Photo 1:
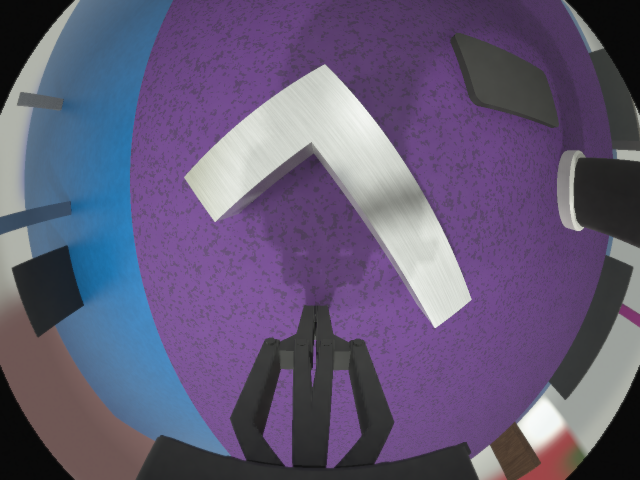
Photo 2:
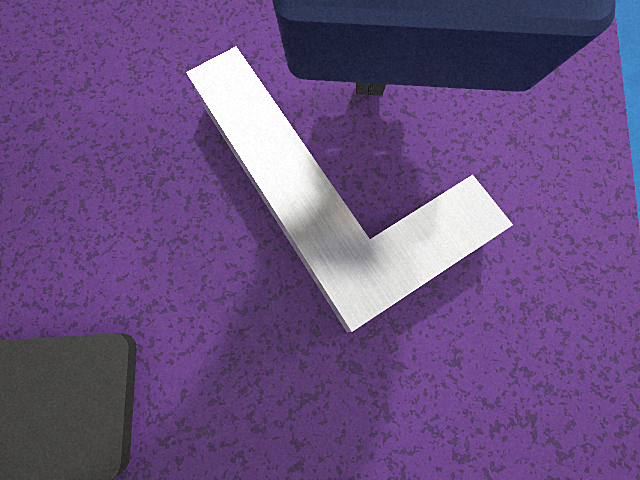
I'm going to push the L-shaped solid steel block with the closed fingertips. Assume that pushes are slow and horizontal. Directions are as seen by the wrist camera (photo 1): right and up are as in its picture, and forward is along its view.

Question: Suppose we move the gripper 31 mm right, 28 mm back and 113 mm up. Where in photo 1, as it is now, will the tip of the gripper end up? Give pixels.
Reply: (370, 124)

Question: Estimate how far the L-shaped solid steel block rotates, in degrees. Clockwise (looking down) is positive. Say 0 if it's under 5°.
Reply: -38
